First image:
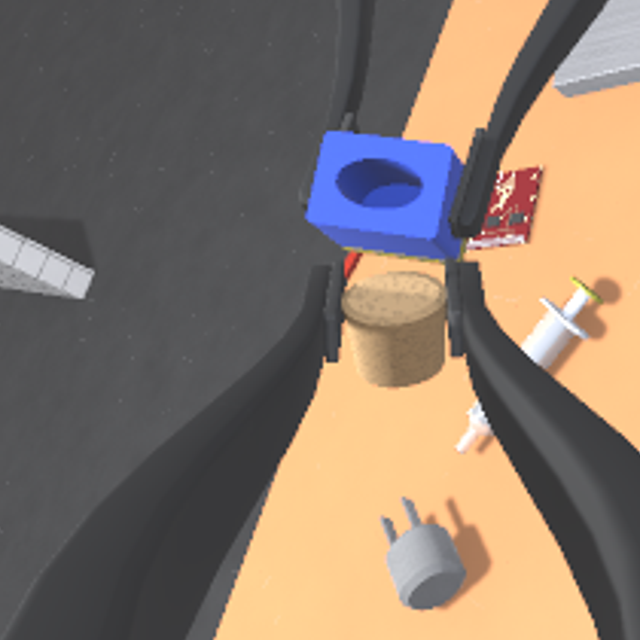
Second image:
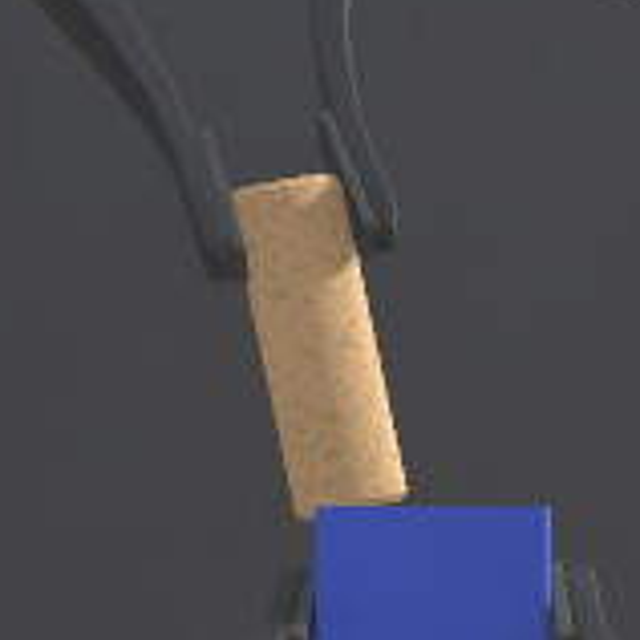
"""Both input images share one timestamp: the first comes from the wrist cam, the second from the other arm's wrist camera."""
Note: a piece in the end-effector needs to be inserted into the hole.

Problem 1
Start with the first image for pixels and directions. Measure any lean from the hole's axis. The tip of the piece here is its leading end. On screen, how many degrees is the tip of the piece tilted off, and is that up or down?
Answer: 5°, down

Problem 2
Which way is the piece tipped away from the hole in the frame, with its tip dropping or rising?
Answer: dropping

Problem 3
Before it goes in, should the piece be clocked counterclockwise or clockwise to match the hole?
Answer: clockwise

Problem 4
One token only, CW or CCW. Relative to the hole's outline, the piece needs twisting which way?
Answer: CW

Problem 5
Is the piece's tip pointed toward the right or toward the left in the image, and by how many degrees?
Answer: Toward the left, 13°

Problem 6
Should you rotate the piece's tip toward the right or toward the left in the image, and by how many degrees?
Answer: Toward the right, 13°

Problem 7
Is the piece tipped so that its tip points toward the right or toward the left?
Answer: Its tip points toward the left.

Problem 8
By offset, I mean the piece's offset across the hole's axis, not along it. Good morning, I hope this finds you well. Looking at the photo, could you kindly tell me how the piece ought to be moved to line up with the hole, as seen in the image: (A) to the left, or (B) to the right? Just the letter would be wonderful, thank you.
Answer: A

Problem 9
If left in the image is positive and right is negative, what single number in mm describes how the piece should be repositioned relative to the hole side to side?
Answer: +4.9 mm

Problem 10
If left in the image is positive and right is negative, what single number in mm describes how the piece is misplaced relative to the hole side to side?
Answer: -4.9 mm

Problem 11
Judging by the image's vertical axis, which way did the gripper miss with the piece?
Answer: Down

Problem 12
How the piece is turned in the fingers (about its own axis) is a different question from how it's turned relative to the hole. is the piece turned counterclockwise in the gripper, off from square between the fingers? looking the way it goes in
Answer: yes

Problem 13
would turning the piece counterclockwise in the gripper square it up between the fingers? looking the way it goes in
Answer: no

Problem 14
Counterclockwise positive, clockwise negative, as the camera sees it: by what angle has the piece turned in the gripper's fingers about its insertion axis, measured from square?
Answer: 5°
